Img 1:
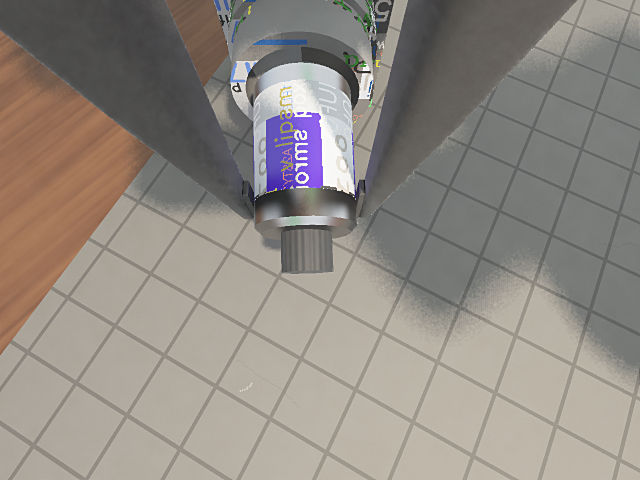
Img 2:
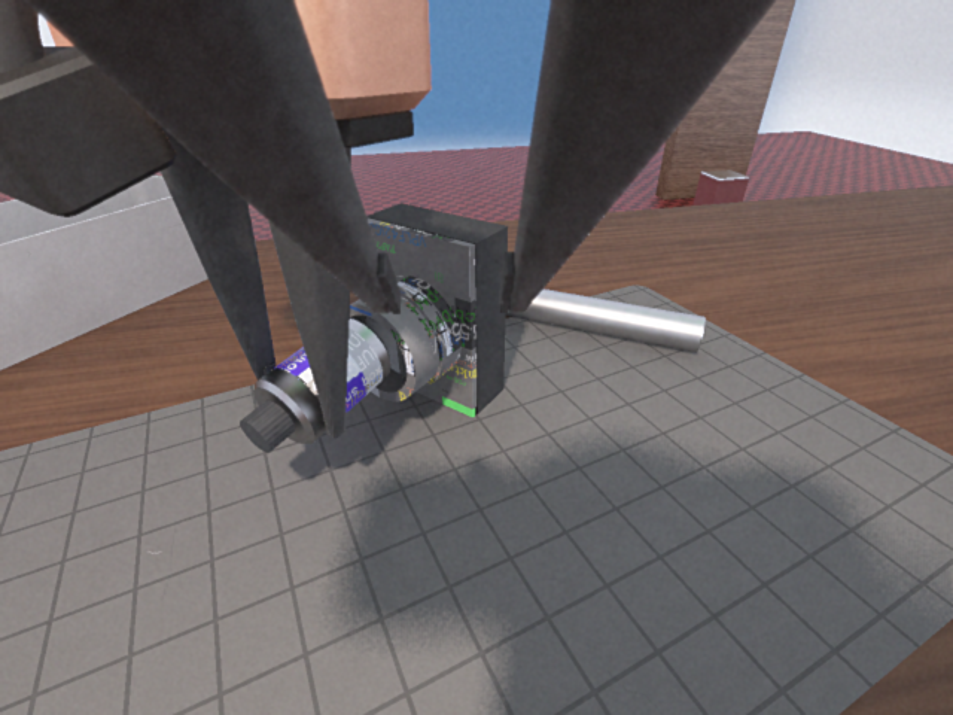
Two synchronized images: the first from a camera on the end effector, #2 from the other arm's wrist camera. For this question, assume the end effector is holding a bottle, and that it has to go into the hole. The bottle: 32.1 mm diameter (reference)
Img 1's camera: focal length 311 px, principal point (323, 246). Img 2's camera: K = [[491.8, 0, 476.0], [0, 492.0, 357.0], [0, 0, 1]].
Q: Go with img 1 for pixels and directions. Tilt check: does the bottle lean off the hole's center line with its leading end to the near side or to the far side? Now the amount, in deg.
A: 7° to the near side

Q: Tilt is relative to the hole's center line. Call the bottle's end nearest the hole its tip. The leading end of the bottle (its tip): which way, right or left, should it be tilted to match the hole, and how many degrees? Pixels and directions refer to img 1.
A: Right, 2°

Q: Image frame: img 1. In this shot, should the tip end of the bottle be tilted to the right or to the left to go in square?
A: It should be tilted to the right.

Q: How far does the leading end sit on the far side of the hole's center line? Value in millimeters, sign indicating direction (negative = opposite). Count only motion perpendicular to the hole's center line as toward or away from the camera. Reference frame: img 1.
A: -7

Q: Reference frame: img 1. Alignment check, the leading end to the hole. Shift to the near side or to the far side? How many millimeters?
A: 7 mm to the far side

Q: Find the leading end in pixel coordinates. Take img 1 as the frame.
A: (302, 91)

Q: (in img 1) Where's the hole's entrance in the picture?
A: (303, 96)

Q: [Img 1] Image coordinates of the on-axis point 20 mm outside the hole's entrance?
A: (303, 145)

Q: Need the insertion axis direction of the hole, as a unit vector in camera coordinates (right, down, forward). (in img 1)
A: [-0.01, -0.97, 0.26]

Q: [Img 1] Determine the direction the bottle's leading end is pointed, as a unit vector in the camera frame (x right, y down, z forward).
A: [-0.03, -0.99, 0.14]

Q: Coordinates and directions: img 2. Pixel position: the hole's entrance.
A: (373, 354)

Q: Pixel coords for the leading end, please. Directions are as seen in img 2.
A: (365, 346)

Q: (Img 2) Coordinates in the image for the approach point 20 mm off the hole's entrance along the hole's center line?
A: (341, 376)

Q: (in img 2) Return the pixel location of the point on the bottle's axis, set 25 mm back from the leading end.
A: (324, 380)

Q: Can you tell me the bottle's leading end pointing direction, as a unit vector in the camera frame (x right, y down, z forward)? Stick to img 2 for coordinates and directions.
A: [0.54, -0.57, 0.62]

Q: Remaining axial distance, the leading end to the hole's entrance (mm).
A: 4 mm

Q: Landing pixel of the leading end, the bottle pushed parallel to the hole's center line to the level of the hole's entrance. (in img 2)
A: (372, 342)

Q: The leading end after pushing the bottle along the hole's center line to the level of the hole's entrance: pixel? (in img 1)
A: (302, 81)

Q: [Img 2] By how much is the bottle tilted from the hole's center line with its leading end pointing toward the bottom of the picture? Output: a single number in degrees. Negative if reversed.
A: -6

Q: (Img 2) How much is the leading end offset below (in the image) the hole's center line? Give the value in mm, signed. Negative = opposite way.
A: -5
